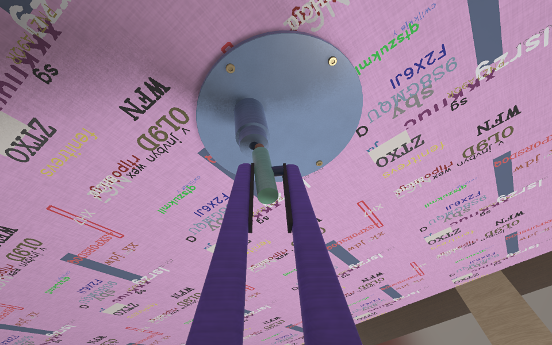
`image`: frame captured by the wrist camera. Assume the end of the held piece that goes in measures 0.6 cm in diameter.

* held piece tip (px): [259, 147]
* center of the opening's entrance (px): [254, 145]
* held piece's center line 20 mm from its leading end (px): [262, 165]
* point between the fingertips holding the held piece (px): [268, 167]
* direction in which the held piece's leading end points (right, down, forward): [-0.14, -0.57, 0.81]
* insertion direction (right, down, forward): [-0.15, -0.67, 0.72]
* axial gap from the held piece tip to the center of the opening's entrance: 2 mm
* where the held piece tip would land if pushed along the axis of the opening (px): [258, 145]
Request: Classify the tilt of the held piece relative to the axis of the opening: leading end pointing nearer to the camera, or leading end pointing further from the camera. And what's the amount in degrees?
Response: further, 7.5°
